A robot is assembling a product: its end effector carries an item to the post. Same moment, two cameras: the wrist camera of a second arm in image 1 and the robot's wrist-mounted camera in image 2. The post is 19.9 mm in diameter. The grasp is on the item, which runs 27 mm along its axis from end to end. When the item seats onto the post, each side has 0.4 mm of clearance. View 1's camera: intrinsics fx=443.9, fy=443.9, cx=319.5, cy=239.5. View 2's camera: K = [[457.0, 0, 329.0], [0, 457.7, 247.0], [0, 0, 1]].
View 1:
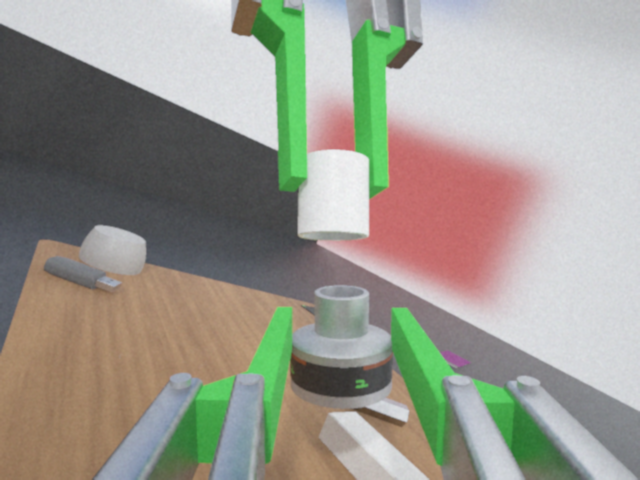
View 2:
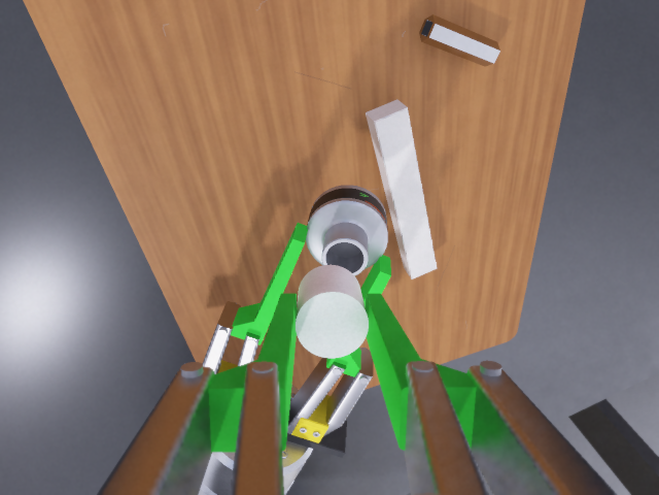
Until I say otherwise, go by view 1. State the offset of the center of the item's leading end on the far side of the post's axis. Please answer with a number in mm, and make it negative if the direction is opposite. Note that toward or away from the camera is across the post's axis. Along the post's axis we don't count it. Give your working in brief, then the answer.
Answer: View 1: leading end at [333, 236], post at [341, 291]
View 2: leading end at [329, 294], post at [344, 258]
Let g be the gap along the axis, d the offset away from view 1's camera, and s the offset to the right in view 1
s ≈ -3.3 mm
In view 1 it looks 19.0 mm out along the axis: 0.97 g + 0.25 d = 19.0
In view 2 it looks 14.2 mm out along the axis: 0.54 g - 0.79 d + 0.29 s = 14.2
Solving: g = 20.9 mm, d = -4.9 mm
So: -4.9

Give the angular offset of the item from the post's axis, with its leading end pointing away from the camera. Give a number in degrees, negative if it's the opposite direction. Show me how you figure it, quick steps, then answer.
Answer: If it were straight, the item would be seen about 83° from end-on
It's seen about 98° from end-on
Its back end leans 98 - 83 = 15° further from the camera, so its leading end points nearer to the camera
So: -15

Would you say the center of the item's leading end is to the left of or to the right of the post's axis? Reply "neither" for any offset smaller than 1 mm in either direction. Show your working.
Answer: Leading end at [333, 236], post at [341, 291]
Gap along the axis ≈ 20.9 mm
Pushed straight on, it lands at [332, 295]
Its miss has a component of 9.1 px to the left
Scale that way ≈ 2.79 px/mm
Offset = 9.1 / 2.79 = 3.3 mm
So: left
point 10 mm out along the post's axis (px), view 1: [342, 264]
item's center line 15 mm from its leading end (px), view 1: [333, 194]
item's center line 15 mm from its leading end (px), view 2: [330, 310]
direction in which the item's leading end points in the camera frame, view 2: [-0.03, -0.30, 0.95]
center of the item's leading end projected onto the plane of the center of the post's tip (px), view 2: [333, 264]

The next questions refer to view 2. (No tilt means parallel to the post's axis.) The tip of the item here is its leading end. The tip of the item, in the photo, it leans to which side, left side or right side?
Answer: left

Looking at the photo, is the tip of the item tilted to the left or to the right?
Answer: To the left.
